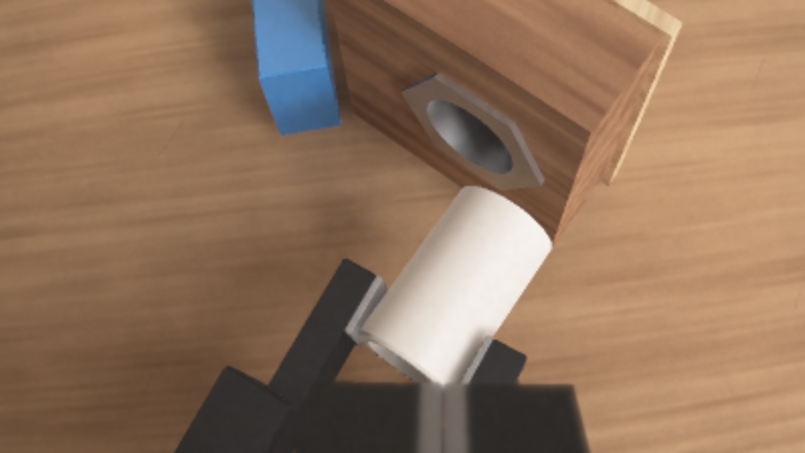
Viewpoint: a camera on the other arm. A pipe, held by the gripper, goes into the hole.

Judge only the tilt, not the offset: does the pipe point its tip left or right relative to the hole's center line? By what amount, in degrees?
left, 2.7°
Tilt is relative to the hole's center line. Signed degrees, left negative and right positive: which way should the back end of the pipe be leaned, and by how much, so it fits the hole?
-2.7°
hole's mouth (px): (469, 137)
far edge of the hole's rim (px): (459, 153)
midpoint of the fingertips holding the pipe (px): (436, 314)
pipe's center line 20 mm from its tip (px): (464, 279)
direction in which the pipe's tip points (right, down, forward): [0.56, -0.77, 0.32]
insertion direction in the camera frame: [0.60, -0.74, 0.31]
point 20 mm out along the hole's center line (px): (425, 190)
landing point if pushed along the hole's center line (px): (532, 184)
